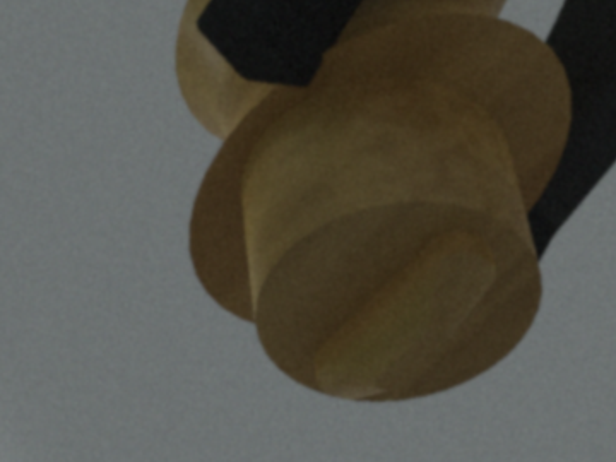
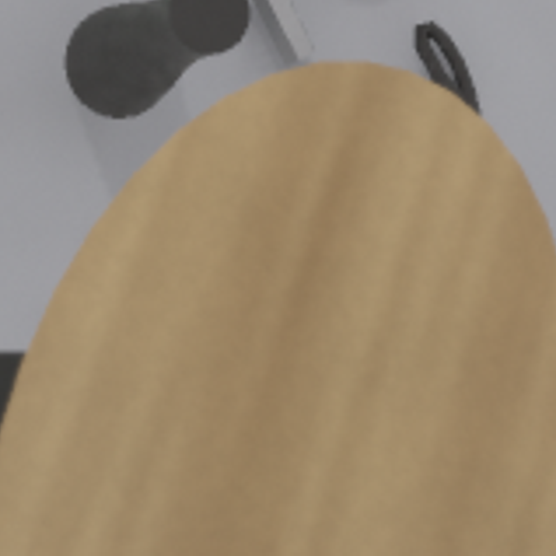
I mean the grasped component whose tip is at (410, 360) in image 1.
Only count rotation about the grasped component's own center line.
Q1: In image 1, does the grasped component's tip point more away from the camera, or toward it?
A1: Toward

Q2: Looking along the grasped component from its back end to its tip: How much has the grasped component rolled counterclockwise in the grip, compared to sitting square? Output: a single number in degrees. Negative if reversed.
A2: -20

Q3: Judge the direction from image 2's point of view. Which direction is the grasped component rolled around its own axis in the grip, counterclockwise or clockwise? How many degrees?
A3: Clockwise, 20°

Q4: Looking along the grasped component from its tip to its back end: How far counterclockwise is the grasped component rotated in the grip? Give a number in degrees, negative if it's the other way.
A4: 20
